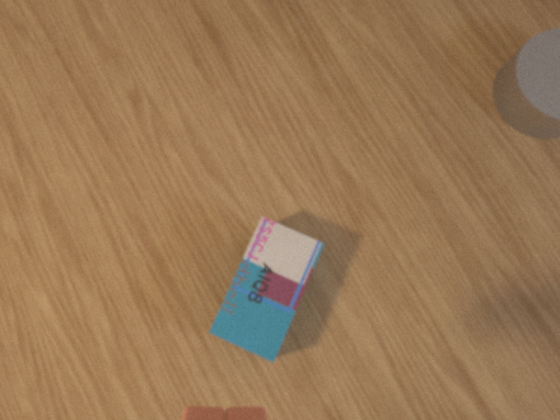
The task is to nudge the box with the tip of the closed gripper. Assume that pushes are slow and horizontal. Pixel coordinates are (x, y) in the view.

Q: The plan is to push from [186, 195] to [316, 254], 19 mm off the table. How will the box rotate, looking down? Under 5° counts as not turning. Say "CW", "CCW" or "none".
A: CW
